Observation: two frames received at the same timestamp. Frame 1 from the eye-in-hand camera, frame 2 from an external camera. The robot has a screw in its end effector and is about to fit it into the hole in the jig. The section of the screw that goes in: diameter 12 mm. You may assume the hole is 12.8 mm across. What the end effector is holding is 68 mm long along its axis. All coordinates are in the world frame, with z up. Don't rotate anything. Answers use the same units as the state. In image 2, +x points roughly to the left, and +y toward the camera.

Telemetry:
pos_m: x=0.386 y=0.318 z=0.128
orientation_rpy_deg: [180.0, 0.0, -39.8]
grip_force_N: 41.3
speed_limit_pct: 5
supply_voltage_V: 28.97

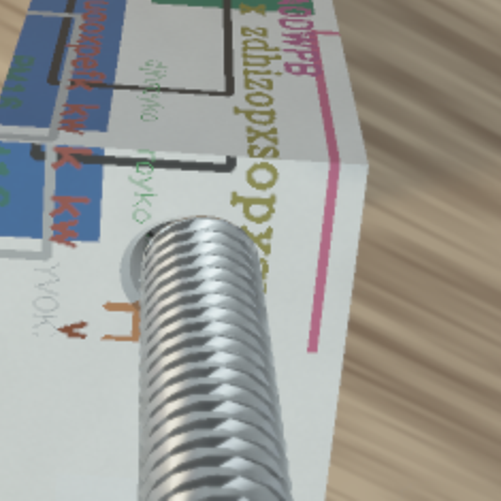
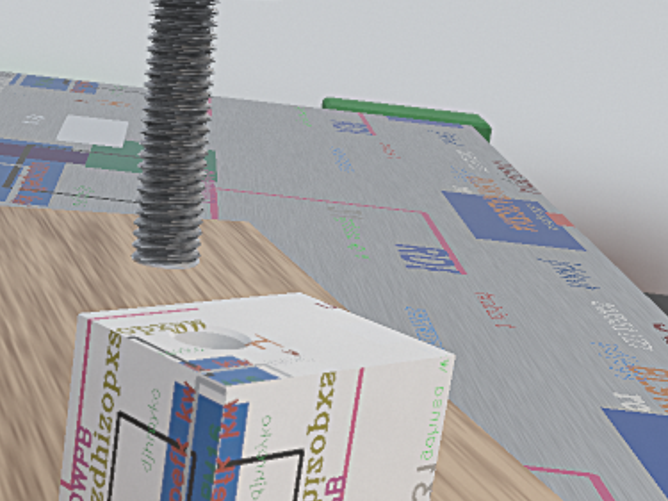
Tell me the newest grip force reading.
41.3 N
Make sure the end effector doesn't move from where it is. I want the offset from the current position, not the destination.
x=0.000 y=0.000 z=0.000
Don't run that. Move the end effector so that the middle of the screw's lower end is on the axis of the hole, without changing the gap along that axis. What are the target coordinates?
x=0.377 y=0.311 z=0.128
